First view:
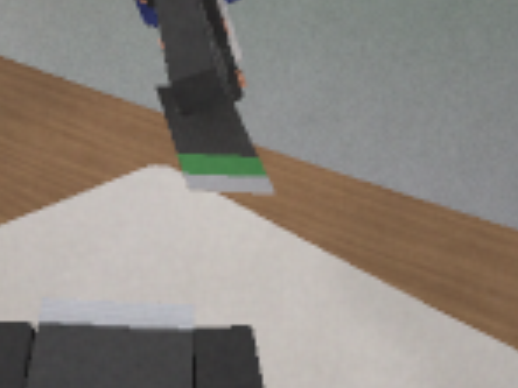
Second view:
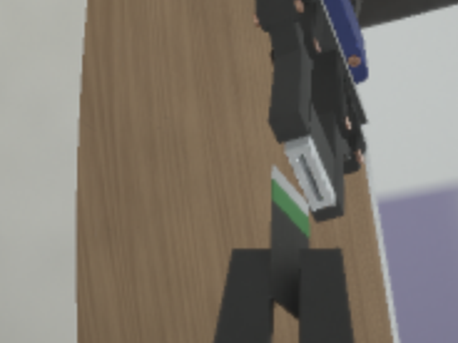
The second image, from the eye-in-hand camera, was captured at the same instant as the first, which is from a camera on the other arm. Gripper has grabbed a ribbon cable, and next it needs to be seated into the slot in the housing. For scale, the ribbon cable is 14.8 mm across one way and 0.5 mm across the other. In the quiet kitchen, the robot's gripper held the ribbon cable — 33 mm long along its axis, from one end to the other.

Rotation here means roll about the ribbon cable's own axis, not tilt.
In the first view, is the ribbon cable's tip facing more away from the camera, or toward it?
Toward
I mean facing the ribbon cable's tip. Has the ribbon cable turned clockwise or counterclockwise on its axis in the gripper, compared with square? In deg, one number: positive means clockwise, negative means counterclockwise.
+29
